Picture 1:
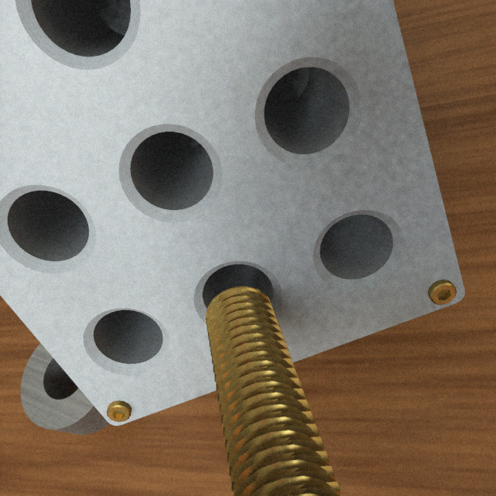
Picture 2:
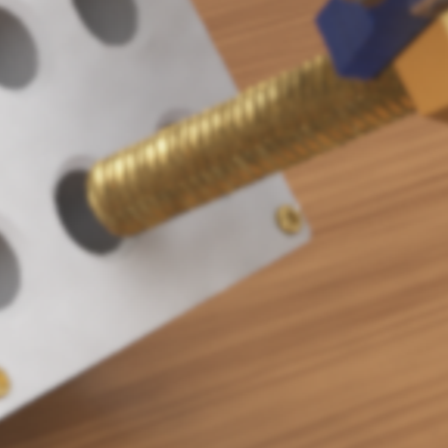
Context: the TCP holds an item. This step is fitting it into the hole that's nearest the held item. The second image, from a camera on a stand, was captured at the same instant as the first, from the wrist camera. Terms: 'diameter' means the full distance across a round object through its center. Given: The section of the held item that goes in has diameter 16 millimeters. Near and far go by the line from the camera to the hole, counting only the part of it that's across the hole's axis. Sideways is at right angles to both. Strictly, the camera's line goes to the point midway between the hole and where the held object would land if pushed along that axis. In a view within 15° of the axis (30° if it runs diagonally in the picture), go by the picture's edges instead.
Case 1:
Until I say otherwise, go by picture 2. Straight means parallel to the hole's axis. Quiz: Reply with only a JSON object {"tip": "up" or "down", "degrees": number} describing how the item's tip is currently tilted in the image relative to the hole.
{"tip": "up", "degrees": 3}
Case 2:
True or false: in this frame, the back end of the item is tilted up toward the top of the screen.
False
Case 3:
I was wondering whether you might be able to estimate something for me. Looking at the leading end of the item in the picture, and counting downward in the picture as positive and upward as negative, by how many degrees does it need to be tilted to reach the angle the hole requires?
+3°
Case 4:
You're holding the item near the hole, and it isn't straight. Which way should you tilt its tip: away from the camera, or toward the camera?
away
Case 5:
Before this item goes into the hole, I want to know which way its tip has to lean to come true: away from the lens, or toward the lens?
Away from the lens
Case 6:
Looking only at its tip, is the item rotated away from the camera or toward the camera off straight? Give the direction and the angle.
Toward the camera, 6°
